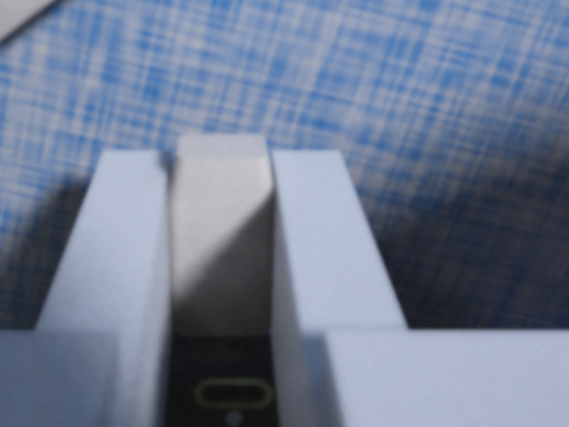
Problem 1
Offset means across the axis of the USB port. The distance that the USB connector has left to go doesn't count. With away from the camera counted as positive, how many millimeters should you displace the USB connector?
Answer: -3.0 mm
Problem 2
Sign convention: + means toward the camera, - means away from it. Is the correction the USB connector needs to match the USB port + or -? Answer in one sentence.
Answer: The correction is +.
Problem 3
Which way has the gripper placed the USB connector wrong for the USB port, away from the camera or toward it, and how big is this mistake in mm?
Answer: Away from the camera, 3.0 mm.
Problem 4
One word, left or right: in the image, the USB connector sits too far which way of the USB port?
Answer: left
